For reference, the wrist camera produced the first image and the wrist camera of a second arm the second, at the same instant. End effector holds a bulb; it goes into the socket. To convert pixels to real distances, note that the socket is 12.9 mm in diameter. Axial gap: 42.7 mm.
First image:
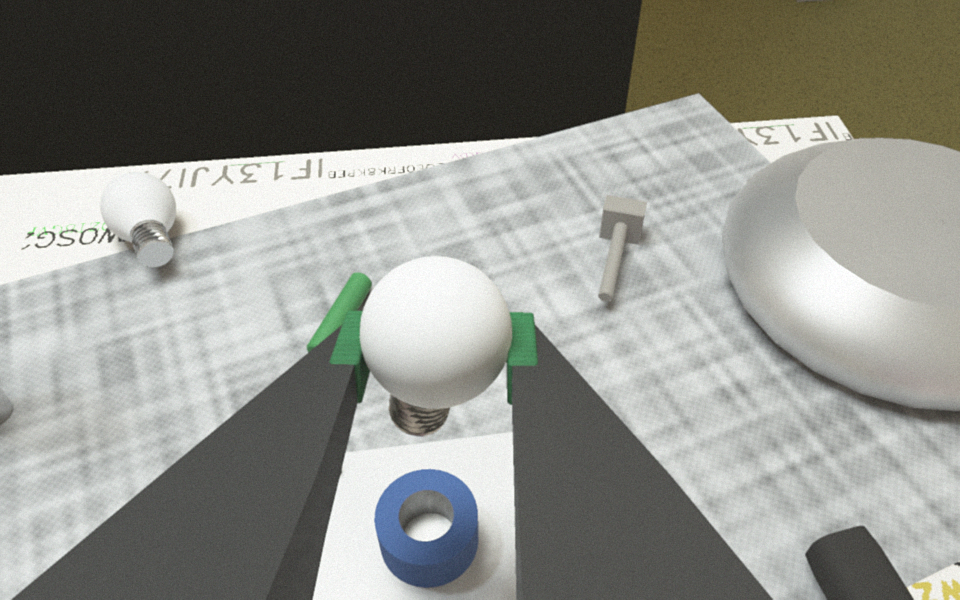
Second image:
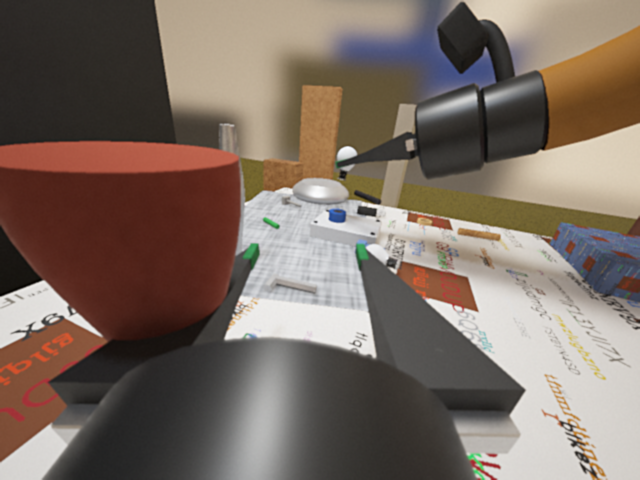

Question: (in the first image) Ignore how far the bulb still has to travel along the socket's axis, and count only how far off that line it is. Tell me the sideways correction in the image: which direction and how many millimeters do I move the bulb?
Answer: Left, 1.0 mm

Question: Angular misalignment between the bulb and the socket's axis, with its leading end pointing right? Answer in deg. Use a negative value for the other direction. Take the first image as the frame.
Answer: -9.7

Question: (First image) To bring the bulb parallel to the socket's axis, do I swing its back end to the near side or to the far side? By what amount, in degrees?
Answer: 5.8 deg to the far side

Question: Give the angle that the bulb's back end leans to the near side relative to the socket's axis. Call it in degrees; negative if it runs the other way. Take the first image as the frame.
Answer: 5.8
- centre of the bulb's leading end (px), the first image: (418, 410)
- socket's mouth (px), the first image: (426, 514)
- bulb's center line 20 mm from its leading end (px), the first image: (431, 354)
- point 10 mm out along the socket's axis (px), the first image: (423, 494)
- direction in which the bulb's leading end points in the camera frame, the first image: [-0.17, 0.60, 0.78]
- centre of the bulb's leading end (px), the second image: (341, 179)
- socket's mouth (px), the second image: (337, 211)
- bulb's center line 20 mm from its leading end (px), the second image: (345, 163)
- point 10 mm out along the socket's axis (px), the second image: (338, 204)
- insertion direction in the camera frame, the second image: [-0.09, 0.90, 0.43]
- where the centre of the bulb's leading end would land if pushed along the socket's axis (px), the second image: (337, 211)
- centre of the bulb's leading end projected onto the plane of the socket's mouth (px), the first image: (430, 513)
